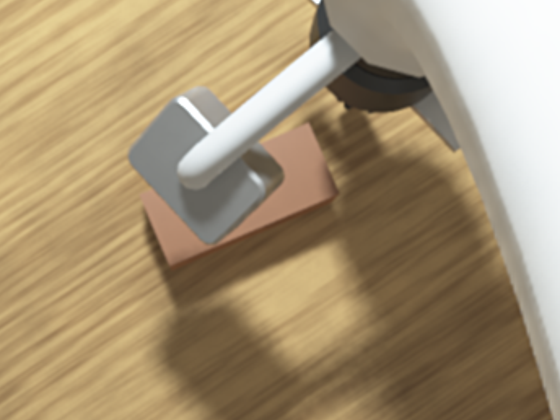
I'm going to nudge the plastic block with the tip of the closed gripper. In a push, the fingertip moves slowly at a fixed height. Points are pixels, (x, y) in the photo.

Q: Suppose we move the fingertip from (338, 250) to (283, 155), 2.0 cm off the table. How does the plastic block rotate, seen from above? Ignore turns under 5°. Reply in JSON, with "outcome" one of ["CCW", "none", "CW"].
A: {"outcome": "CCW"}
